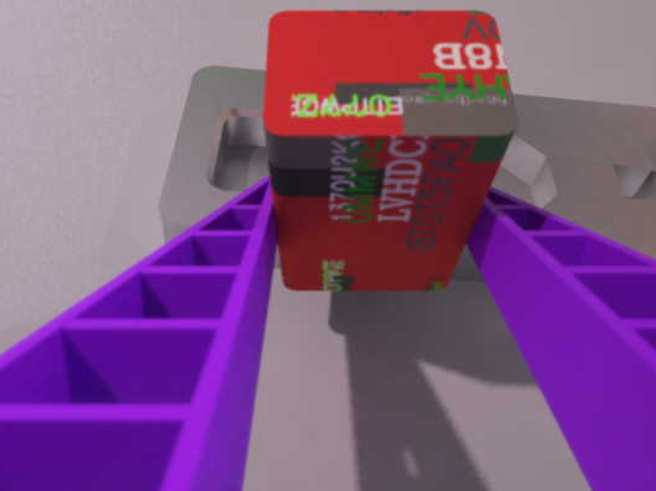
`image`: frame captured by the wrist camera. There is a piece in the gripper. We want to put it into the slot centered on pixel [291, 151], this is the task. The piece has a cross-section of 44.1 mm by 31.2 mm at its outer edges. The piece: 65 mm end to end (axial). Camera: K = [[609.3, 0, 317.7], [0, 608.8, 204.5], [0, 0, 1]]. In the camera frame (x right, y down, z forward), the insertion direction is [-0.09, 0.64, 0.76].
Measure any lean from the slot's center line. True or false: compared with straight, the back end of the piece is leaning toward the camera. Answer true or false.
true

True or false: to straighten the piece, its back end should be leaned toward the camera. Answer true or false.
false
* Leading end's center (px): [363, 238]

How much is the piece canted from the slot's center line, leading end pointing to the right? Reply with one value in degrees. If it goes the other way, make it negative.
4.2
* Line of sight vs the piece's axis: 29.1°

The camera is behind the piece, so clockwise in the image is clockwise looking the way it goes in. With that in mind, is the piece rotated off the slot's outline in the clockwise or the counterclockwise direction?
It's rotated off in the counterclockwise direction.

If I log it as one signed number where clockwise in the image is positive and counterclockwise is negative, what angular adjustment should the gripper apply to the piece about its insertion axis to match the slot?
2.2°
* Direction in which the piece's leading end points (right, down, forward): [0.00, 0.53, 0.85]
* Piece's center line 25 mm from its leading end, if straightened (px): [379, 175]

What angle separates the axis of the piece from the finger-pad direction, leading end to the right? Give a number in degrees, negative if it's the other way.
0.0
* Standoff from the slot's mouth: 6.7 mm
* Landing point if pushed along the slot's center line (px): [360, 252]
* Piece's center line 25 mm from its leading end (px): [370, 187]

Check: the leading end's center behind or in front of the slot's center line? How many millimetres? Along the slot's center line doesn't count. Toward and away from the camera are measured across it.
In front, 35.5 mm

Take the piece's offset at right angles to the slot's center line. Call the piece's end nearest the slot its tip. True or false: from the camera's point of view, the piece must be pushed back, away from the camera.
True
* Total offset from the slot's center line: 43.3 mm
